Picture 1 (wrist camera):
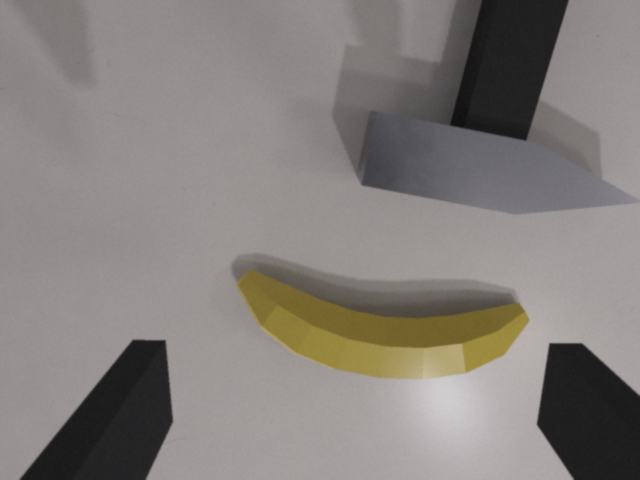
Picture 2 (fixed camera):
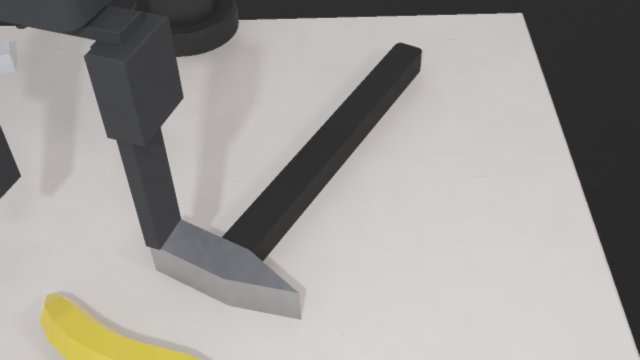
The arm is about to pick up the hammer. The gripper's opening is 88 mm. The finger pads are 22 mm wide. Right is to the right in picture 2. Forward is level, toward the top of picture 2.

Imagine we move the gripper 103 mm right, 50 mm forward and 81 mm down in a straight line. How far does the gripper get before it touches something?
About 109 mm
